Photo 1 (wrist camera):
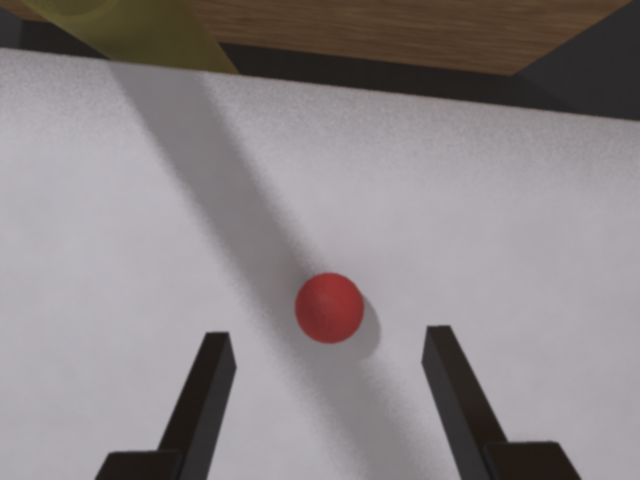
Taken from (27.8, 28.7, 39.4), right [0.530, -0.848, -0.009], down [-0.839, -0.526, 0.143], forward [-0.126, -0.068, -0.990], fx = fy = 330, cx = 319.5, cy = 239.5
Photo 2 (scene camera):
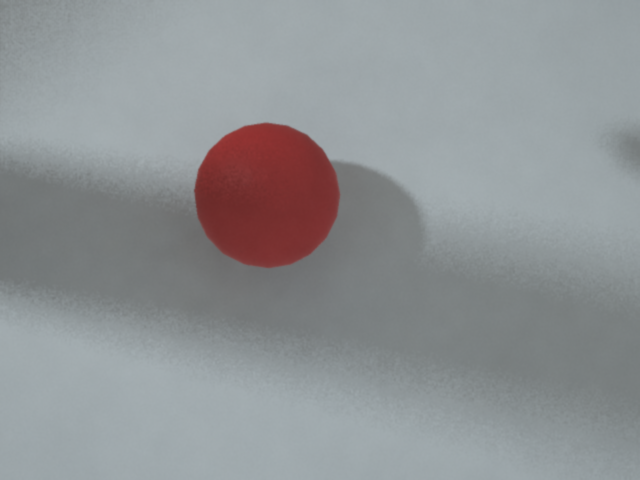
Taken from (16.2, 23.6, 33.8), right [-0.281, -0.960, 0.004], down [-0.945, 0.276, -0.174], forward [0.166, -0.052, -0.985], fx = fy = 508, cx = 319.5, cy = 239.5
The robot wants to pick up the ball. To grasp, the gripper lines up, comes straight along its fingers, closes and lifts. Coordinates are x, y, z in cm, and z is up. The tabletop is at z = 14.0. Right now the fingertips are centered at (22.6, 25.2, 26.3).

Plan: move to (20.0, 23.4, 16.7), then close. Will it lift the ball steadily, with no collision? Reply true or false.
true

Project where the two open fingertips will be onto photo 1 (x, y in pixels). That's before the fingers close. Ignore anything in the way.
(273, 326) and (383, 323)

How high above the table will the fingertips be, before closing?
2.7 cm
